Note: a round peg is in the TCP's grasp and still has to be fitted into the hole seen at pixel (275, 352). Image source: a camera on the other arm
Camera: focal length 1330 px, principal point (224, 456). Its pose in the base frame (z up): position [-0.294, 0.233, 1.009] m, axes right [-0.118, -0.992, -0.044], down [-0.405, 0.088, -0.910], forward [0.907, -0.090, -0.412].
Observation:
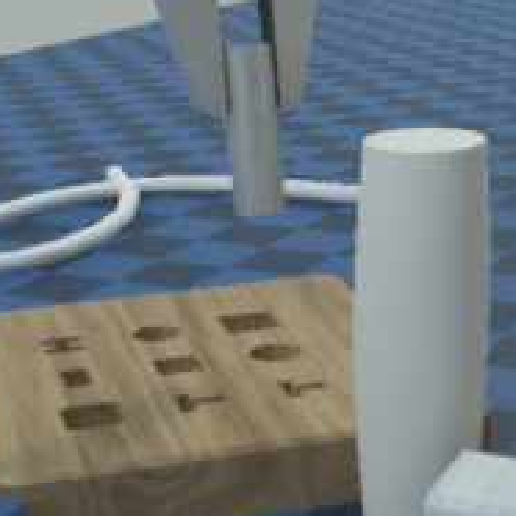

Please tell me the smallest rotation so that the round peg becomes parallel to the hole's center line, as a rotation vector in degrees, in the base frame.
[3, -9, 0]

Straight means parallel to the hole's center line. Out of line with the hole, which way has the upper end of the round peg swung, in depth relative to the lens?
Away from the lens

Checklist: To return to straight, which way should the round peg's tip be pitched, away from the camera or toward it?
The tip should be pitched 8° away from the camera.

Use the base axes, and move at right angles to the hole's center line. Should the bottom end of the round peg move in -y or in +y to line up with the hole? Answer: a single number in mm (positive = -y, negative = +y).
0.9

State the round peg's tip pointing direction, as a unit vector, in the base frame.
[-0.16, -0.05, -0.99]

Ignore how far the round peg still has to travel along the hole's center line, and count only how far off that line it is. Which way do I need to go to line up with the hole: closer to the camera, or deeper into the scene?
Closer to the camera.

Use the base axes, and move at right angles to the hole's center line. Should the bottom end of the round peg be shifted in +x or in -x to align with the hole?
-x
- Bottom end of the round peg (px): (261, 212)
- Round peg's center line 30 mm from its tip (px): (245, 61)
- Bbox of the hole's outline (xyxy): [249, 343, 301, 361]
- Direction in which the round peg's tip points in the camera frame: [0.11, 0.96, 0.27]
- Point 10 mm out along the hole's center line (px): (273, 306)
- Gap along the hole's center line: 27.8 mm
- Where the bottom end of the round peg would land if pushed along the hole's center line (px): (265, 340)
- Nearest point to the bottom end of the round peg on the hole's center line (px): (271, 221)
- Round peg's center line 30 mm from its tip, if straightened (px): (256, 61)
